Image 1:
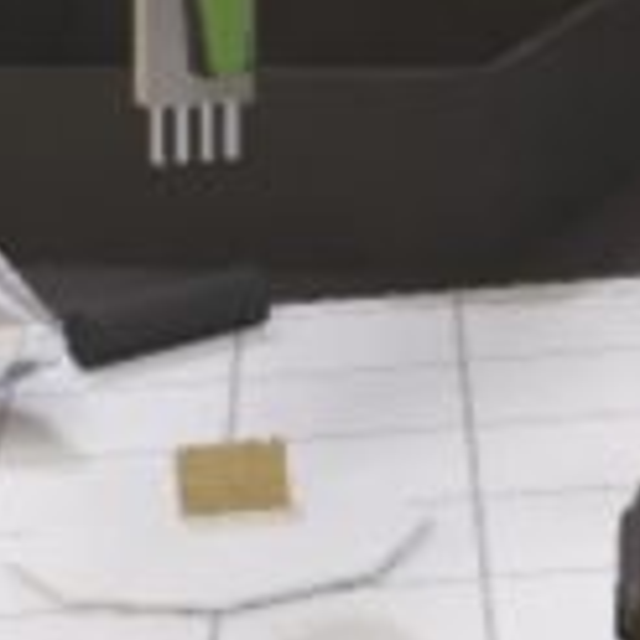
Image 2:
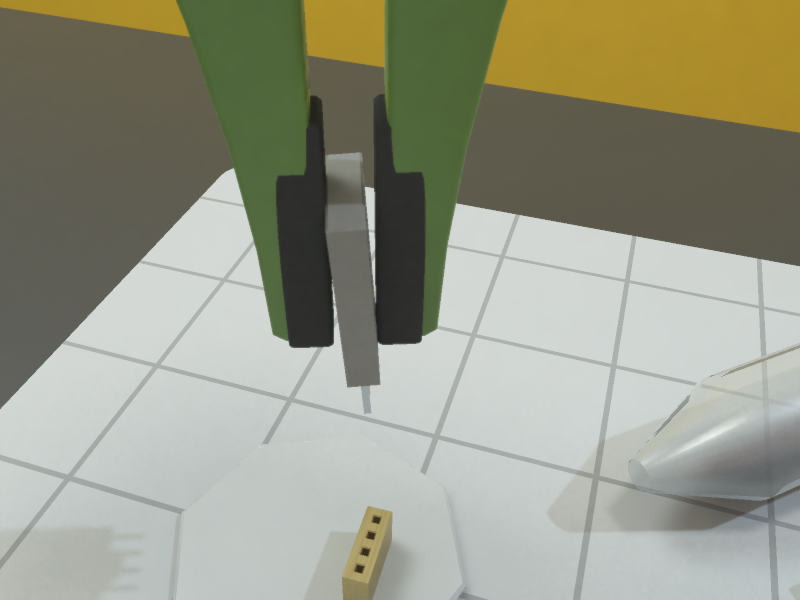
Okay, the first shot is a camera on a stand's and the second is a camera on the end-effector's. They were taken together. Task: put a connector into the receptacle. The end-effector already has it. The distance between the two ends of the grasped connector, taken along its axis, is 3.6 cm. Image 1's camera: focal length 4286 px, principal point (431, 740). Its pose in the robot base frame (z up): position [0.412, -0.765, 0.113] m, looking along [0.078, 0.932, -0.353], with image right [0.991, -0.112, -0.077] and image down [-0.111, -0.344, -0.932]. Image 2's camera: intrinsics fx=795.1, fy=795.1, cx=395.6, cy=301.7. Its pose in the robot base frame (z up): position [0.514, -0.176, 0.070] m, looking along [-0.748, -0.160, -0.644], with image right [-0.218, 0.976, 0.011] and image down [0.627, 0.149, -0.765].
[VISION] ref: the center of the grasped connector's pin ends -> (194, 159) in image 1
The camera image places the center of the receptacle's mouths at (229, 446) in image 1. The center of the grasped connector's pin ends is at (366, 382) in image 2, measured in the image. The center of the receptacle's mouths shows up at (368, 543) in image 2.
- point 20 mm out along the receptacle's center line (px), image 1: (215, 306)
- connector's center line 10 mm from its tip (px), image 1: (194, 86)
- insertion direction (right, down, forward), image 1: [0.08, 0.93, 0.35]
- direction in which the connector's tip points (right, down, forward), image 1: [-0.02, 0.93, 0.38]
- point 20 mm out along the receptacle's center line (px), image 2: (366, 473)
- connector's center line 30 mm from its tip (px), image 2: (348, 225)
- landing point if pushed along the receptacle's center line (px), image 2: (369, 539)
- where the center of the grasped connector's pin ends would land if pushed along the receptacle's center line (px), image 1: (223, 446)

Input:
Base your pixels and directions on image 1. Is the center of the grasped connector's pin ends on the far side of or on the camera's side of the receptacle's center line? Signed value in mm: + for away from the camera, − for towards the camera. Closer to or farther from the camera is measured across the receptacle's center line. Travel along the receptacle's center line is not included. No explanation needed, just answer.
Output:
0.0

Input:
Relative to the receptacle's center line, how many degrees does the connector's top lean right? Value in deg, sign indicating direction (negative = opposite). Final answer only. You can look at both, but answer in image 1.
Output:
5

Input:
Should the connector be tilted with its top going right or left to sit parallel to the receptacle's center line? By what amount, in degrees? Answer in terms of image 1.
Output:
left, 5°

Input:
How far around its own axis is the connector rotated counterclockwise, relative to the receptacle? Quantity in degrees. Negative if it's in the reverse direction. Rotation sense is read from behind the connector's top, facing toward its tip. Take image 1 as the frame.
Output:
19

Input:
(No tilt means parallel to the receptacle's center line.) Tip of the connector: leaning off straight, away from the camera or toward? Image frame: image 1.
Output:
Away

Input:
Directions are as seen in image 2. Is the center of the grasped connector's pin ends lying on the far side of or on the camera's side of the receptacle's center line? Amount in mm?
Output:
far side, 0.8 mm

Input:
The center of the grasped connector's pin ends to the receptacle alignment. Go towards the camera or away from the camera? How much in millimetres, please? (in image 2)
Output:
towards, 0.8 mm
